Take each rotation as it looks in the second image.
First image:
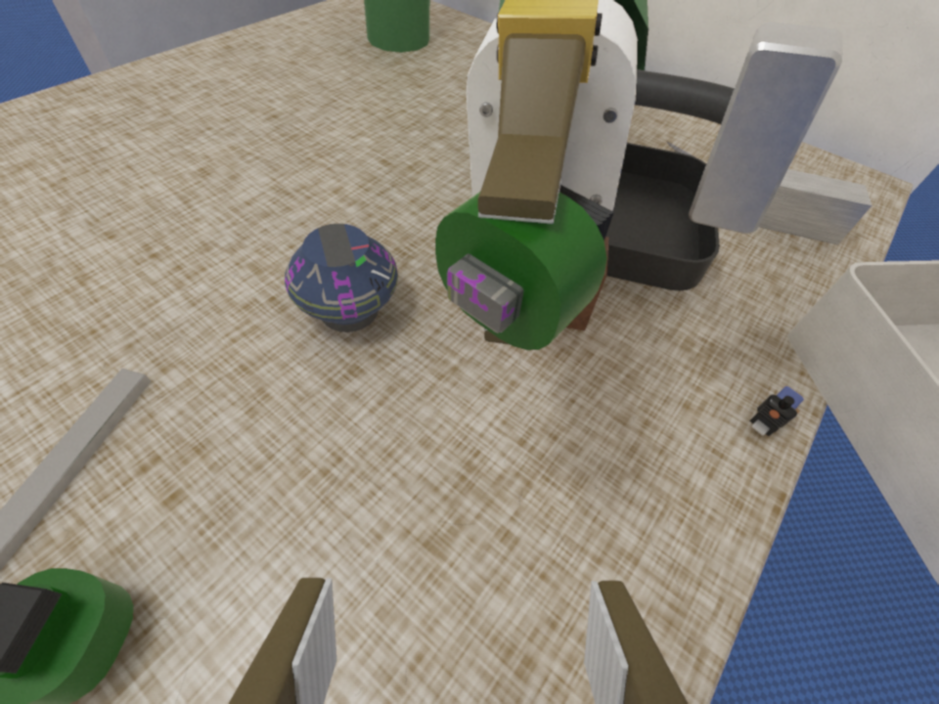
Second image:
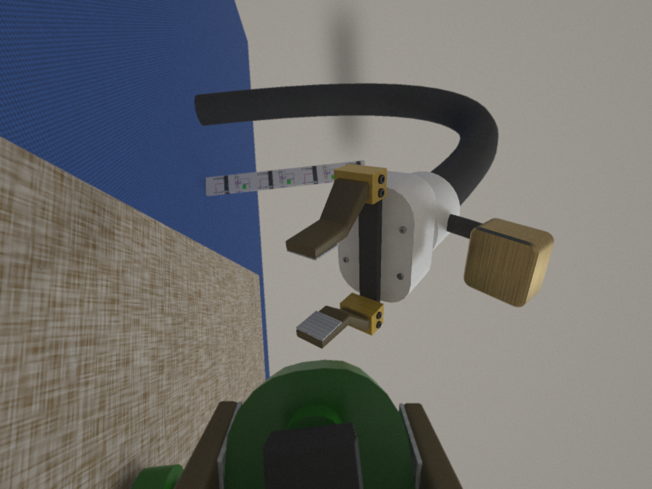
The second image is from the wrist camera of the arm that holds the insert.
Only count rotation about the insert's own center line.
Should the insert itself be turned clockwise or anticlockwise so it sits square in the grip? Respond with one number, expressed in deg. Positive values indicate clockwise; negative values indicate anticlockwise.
7
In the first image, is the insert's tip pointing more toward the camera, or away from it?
Toward
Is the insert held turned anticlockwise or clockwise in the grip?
Anticlockwise
